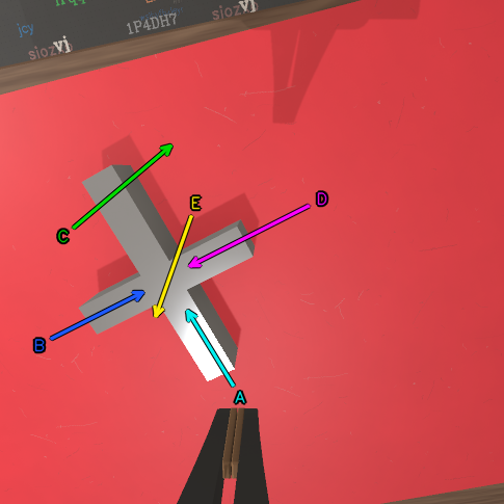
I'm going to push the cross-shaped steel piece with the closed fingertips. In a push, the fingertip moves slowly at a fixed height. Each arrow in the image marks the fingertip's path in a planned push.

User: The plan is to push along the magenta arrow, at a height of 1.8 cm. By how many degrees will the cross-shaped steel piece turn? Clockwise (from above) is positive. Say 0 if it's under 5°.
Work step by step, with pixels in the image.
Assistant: The push goes from [308, 205] to [190, 265].
In the image, it goes mostly left.
The center of mass is at [169, 275].
The push's line passes through the center of mass.
Pushing left, through the center of mass, slides it with almost no turn.
Answer: 0
